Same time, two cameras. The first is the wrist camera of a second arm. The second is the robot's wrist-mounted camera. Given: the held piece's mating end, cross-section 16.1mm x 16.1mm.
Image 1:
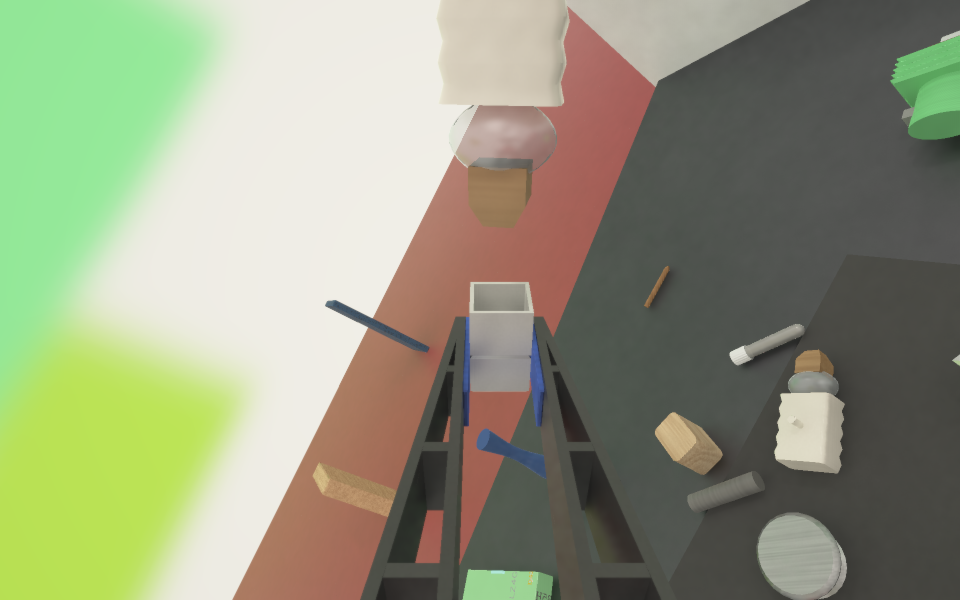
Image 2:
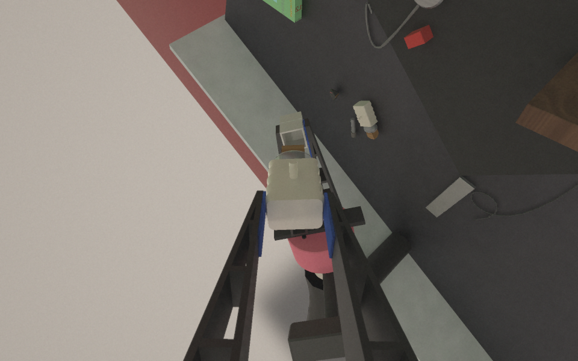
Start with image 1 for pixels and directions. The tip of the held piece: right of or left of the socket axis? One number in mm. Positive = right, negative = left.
-0.5

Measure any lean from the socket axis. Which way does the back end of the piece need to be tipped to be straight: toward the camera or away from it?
The back end needs to be tipped toward the camera.

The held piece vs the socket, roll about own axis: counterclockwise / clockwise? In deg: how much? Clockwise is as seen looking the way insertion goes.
11 degrees clockwise

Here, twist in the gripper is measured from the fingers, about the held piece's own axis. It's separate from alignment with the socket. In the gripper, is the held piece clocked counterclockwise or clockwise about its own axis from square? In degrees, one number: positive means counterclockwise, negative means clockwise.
4

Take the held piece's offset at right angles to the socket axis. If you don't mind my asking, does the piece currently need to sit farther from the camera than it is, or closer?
closer

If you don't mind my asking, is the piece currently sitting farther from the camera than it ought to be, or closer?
farther
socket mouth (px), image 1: [500, 296]
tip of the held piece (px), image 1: [500, 223]
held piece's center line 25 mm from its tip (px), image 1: [502, 136]
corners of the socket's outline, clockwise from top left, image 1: [474, 283], [525, 283], [529, 310], [473, 310]
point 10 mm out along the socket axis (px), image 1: [501, 268]
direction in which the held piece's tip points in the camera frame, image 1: [0.00, 0.91, 0.41]
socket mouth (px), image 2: [293, 140]
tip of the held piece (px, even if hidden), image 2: [293, 150]
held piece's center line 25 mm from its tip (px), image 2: [293, 166]
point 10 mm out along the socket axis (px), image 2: [294, 146]
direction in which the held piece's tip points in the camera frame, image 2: [0.00, -0.52, 0.85]
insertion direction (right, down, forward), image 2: [-0.02, -0.61, 0.79]
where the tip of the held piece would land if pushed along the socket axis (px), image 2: [292, 135]
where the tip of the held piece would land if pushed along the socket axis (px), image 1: [499, 289]

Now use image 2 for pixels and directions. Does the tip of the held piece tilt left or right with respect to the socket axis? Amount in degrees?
1 degree right

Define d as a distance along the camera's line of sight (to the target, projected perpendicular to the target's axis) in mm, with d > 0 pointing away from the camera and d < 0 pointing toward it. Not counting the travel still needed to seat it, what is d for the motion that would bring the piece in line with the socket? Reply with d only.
4.5

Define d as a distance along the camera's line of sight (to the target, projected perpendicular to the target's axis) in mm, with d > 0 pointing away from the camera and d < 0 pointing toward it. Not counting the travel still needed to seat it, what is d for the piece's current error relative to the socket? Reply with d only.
-4.5
